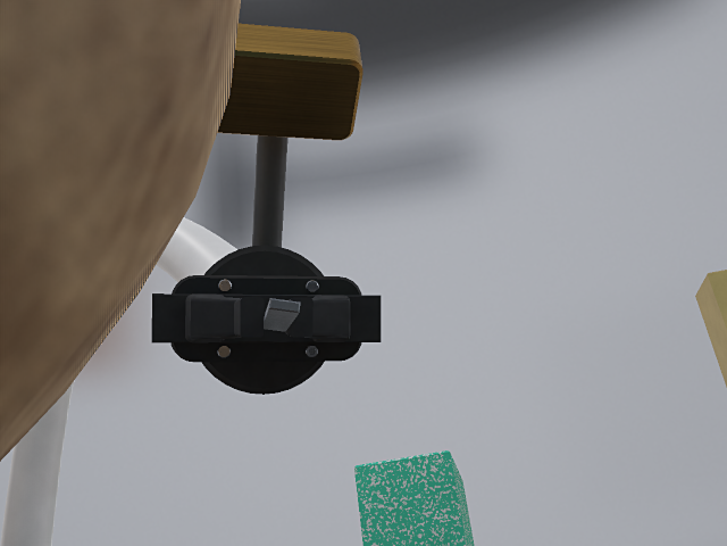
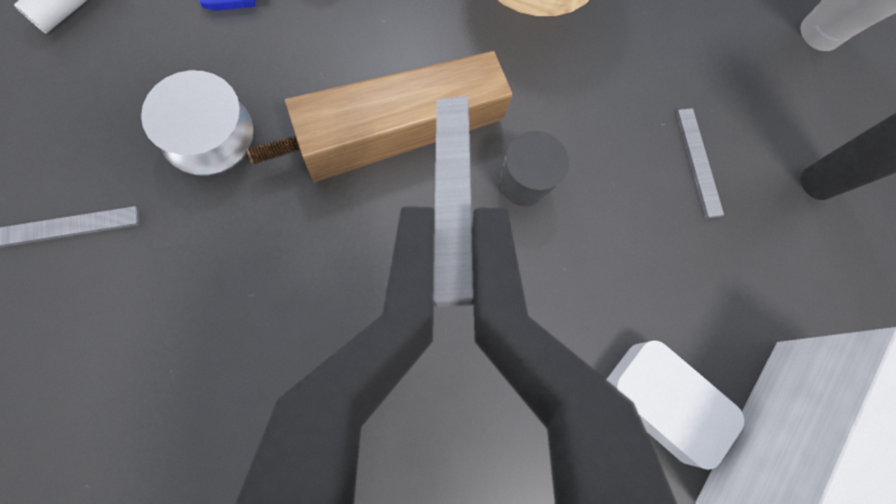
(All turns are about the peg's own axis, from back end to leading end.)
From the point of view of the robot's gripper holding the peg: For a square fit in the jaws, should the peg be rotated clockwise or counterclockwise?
clockwise
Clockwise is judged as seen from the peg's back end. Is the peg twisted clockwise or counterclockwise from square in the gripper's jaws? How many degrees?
counterclockwise, 8°
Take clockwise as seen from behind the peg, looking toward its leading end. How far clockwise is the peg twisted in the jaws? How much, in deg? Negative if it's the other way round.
-8
